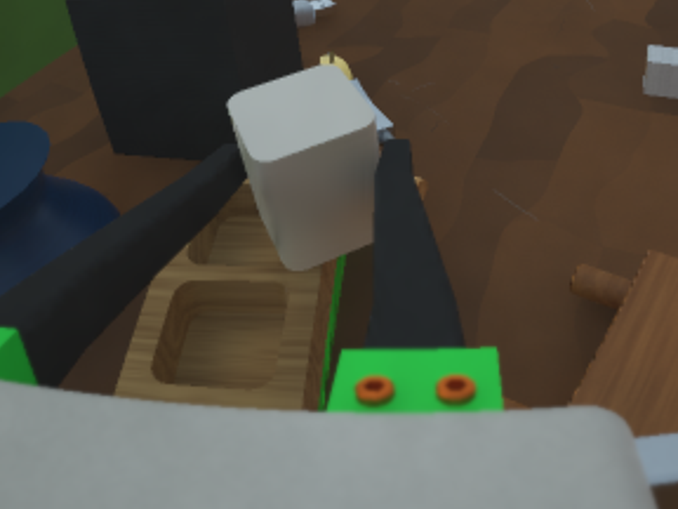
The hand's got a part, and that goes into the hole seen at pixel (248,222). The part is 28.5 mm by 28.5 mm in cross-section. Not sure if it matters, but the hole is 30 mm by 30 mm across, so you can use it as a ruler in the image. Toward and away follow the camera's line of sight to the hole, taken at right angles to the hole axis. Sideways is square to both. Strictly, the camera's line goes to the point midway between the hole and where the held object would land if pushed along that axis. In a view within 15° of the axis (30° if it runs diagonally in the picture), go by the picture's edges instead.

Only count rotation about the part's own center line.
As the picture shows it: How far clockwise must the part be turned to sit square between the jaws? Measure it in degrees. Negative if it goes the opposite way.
29

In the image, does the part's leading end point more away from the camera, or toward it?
Away

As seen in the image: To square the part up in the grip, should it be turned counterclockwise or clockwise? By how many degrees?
Clockwise, 29 degrees
